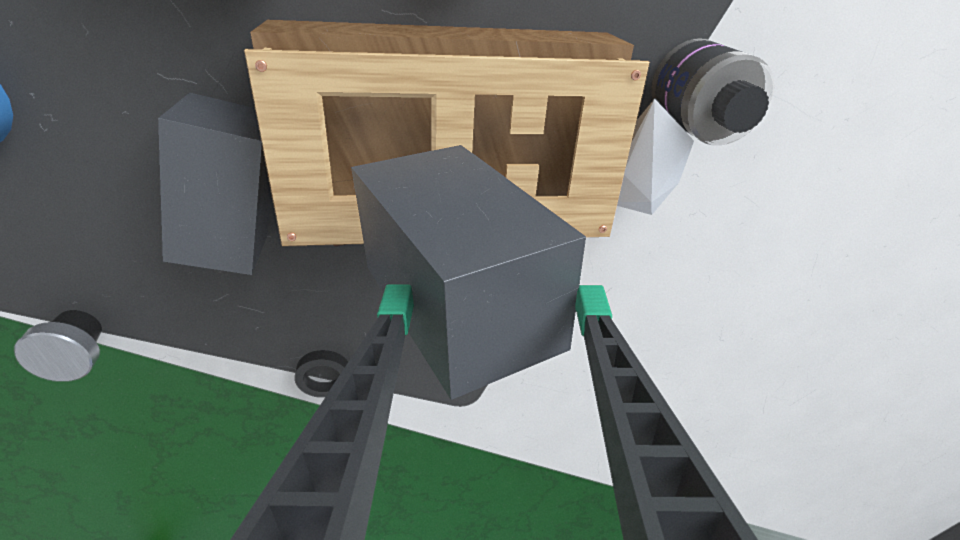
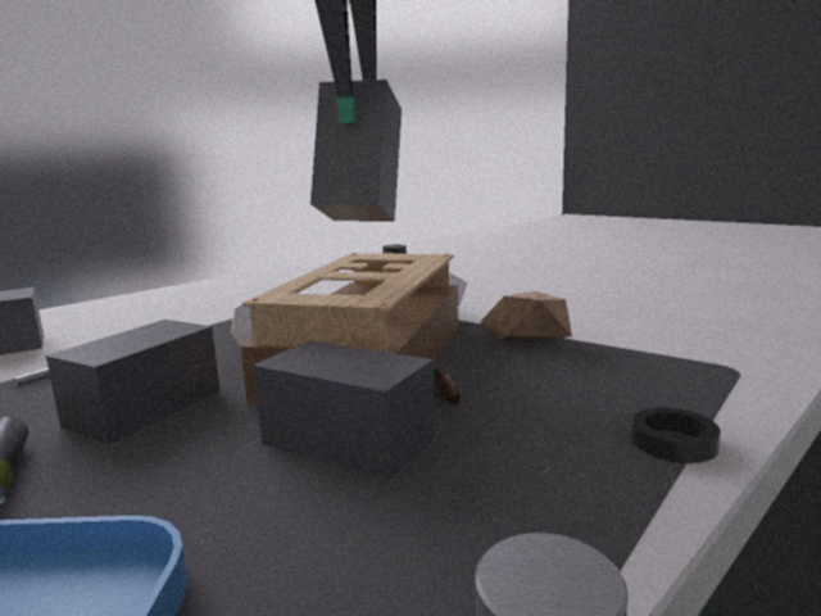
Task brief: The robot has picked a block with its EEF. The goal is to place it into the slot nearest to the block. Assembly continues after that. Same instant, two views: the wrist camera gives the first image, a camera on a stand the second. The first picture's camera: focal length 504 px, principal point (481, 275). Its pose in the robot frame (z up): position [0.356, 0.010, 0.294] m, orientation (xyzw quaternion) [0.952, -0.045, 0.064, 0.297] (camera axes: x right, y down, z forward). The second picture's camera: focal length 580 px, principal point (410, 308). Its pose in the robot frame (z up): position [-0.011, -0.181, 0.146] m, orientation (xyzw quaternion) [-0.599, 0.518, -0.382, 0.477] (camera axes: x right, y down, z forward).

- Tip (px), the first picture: (413, 207)
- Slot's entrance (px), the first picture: (380, 150)
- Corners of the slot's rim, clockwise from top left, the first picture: (321, 96), (431, 98), (431, 196), (333, 197)
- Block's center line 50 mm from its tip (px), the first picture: (471, 271)
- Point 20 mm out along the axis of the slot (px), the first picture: (379, 167)
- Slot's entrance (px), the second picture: (340, 285)
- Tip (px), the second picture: (354, 213)
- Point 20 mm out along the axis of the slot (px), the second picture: (338, 254)
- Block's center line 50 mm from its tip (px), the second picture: (359, 137)
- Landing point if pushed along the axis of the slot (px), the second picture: (358, 281)
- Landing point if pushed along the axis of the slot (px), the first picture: (409, 165)
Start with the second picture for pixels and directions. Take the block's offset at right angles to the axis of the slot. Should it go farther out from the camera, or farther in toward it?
Farther in toward the camera, 9.2 mm.
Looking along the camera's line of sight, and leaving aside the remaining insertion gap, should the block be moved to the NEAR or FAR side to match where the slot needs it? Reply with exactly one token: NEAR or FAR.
NEAR
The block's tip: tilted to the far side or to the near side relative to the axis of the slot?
Near side
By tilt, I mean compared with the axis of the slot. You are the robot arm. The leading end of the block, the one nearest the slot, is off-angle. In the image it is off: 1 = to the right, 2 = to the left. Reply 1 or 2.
2
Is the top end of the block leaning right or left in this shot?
Right.
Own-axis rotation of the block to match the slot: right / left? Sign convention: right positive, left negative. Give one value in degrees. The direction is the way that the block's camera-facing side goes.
-4
